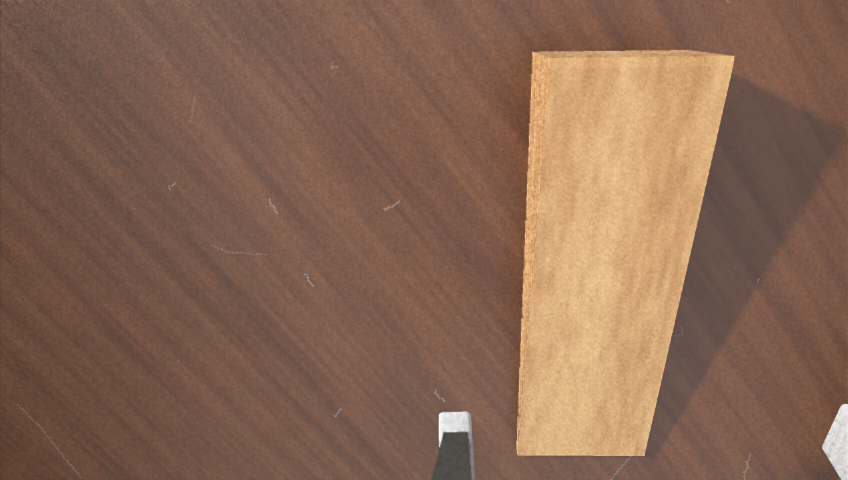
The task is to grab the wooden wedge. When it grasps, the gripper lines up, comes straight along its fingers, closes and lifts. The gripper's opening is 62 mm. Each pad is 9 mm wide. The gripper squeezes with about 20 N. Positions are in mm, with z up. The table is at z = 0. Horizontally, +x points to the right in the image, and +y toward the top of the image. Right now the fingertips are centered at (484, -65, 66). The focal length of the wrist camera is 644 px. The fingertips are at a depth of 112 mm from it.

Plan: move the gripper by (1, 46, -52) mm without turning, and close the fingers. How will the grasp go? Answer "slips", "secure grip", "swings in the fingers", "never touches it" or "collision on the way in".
secure grip

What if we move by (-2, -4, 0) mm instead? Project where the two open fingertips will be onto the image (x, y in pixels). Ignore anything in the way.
(456, 451) and (810, 445)
